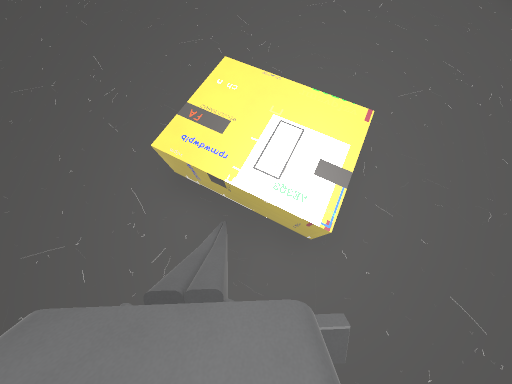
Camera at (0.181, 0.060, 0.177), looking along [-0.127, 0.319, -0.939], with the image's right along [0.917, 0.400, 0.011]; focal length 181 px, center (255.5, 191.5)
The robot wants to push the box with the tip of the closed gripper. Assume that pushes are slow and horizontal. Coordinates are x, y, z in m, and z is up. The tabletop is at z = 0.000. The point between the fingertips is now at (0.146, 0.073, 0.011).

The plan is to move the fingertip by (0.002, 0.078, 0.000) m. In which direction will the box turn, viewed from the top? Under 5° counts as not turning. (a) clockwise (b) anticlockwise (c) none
c

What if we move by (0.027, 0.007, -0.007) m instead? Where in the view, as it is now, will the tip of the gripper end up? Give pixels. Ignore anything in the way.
(254, 232)
